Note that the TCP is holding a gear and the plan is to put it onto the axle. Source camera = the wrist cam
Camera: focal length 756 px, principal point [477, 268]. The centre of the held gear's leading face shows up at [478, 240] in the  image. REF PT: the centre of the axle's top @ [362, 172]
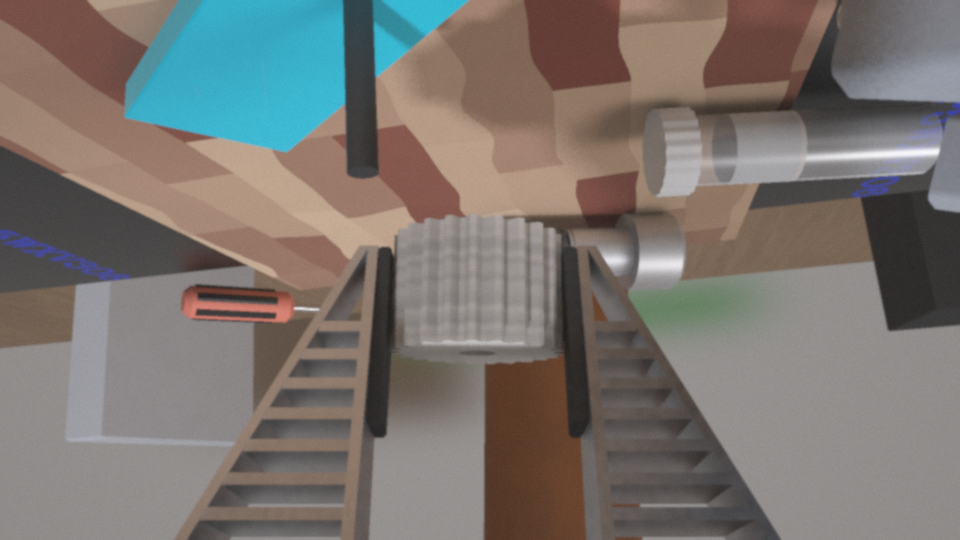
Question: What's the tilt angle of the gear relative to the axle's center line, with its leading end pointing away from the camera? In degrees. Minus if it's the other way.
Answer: -1
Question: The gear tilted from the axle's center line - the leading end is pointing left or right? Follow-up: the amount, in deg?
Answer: 4° right
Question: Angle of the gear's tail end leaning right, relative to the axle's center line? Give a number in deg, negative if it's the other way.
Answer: -4
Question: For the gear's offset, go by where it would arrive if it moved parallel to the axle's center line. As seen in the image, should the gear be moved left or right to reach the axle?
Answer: Left
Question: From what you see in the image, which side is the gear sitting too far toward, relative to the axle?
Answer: The right
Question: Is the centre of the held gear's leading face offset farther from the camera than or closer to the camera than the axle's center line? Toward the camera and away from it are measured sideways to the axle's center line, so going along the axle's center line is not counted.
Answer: Closer
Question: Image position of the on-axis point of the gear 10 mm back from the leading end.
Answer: [477, 300]
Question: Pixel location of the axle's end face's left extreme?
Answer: [346, 173]
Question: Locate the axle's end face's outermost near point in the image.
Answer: [361, 166]
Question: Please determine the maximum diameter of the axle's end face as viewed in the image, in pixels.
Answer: 32
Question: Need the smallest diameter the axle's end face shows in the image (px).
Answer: 12
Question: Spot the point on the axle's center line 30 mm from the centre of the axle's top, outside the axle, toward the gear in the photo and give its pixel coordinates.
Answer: [367, 342]
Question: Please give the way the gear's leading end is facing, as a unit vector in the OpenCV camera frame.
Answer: [0.01, -0.97, 0.25]
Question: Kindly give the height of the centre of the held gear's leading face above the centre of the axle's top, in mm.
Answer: 15
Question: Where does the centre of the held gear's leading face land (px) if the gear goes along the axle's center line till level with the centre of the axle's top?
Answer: [472, 154]
